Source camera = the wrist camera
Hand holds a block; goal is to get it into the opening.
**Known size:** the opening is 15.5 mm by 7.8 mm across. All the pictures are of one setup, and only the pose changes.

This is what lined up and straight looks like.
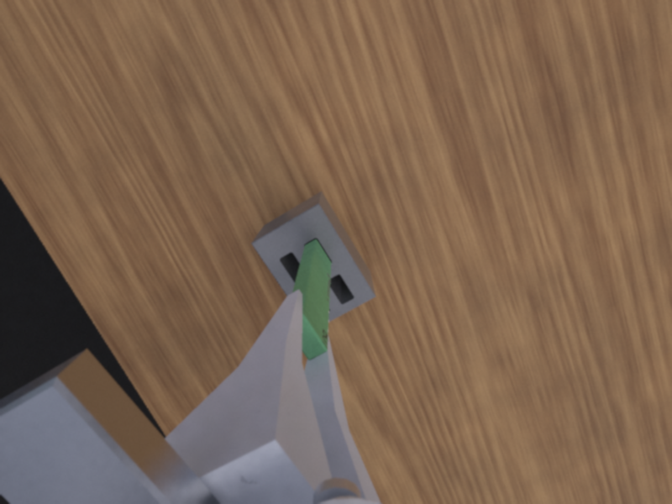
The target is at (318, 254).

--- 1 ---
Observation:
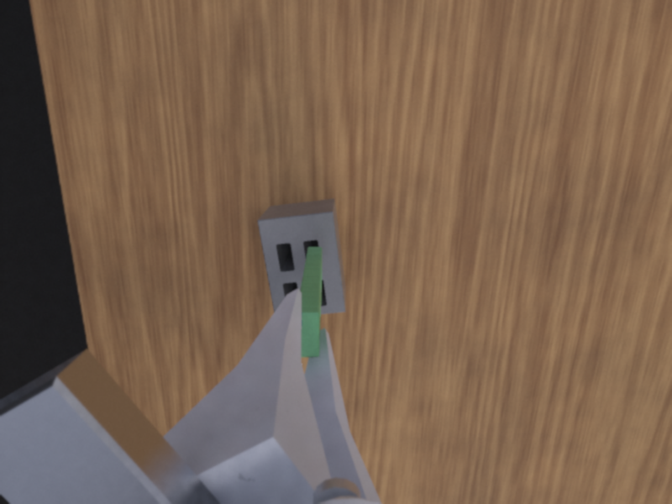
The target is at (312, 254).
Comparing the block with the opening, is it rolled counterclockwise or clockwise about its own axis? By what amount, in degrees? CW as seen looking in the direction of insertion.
Clockwise, 8°

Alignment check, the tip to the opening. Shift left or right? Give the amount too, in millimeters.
Left, 2 mm

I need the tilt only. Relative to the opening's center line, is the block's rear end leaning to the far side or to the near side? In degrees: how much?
Near side, 4°

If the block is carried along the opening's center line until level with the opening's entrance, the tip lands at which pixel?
(316, 253)

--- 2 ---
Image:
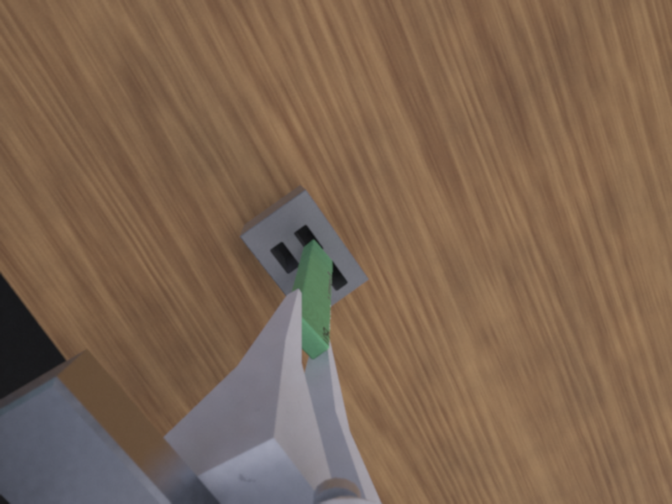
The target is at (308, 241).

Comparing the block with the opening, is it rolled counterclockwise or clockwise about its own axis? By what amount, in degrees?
Counterclockwise, 5°

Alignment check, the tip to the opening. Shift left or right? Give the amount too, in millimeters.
Left, 4 mm

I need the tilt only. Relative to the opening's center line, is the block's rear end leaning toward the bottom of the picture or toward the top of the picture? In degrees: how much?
Down, 5°

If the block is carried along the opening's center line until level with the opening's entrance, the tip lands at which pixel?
(317, 253)

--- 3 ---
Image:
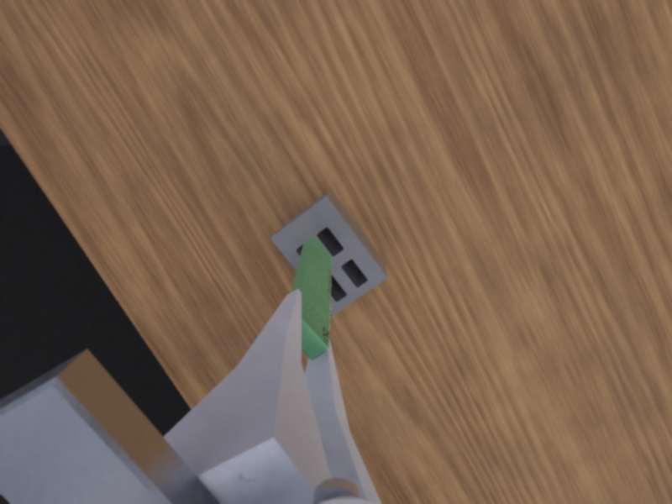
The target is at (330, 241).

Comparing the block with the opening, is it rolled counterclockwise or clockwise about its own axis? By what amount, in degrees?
Counterclockwise, 2°

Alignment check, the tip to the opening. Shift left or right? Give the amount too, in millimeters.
Right, 5 mm

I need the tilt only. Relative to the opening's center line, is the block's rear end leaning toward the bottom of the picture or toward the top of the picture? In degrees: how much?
Down, 5°

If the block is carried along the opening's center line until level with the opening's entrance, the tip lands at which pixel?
(321, 241)

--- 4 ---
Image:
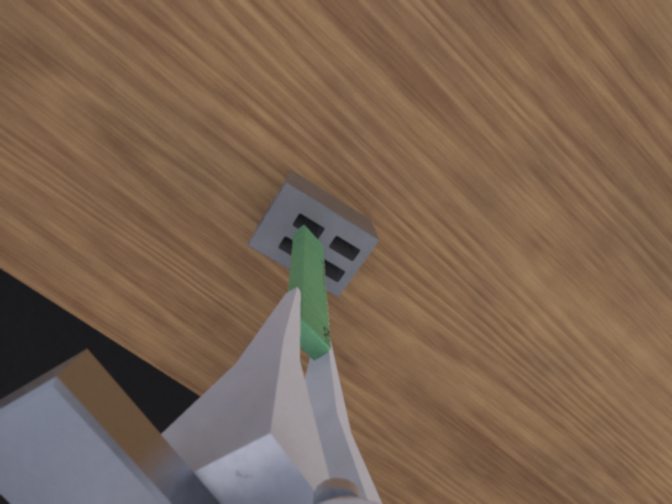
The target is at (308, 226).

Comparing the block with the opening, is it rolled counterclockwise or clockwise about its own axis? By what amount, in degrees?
Clockwise, 18°

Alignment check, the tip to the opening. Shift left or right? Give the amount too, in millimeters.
Left, 1 mm

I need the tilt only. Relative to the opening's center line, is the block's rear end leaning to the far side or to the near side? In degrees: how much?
Far side, 3°

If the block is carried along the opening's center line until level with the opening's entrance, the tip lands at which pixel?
(309, 232)

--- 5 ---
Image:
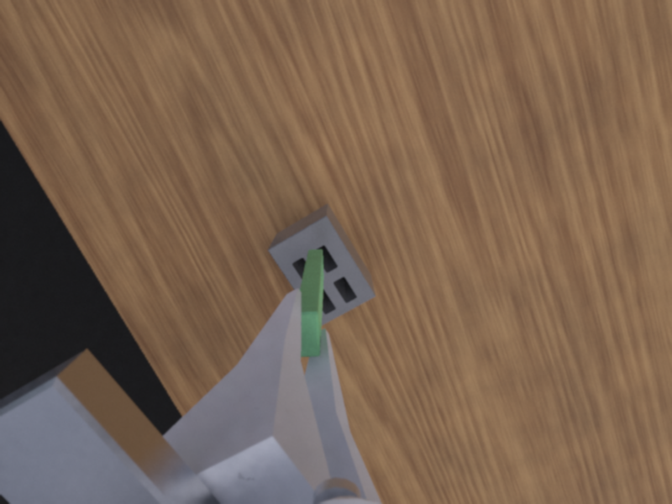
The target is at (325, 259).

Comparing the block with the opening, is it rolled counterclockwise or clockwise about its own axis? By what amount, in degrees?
Clockwise, 28°

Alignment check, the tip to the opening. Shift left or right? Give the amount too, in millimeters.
Right, 5 mm

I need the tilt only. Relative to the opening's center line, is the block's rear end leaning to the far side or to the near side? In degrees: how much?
Near side, 4°

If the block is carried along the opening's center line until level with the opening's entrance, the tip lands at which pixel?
(318, 246)

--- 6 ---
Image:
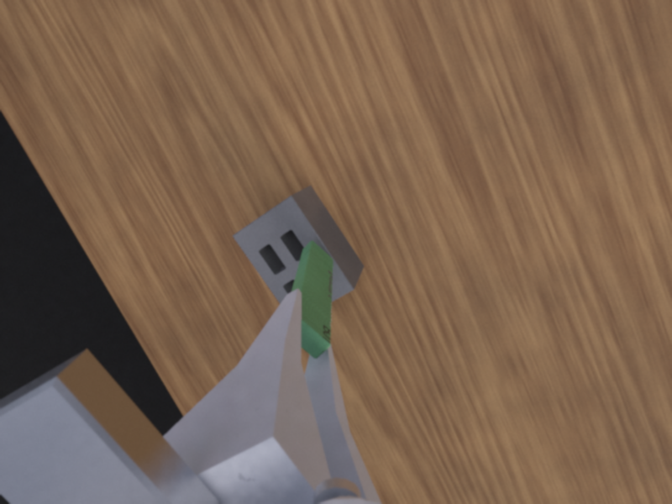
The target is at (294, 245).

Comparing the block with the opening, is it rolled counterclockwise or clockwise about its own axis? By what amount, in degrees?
Counterclockwise, 12°

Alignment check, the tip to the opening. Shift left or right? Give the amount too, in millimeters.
Left, 13 mm

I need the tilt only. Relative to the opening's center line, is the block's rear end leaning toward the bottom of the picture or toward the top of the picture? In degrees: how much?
0°

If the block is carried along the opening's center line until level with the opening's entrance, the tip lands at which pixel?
(318, 253)

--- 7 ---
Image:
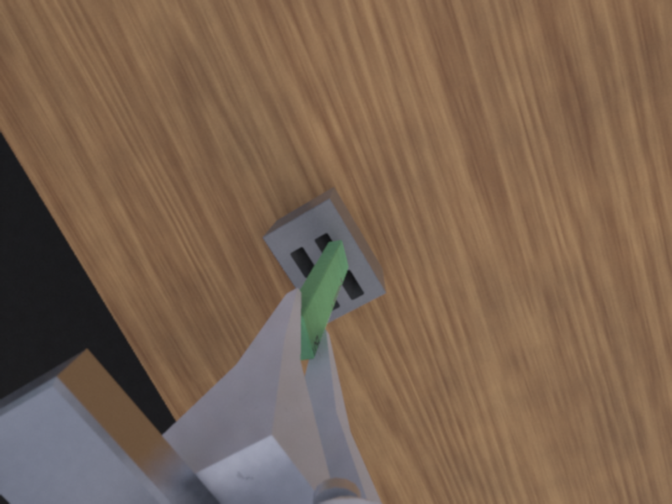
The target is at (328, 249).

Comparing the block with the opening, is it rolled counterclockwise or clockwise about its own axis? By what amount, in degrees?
Clockwise, 17°

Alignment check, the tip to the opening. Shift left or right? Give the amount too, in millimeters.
Left, 5 mm

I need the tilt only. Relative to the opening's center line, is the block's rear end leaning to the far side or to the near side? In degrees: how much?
Far side, 1°

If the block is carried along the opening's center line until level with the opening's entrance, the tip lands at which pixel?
(338, 253)
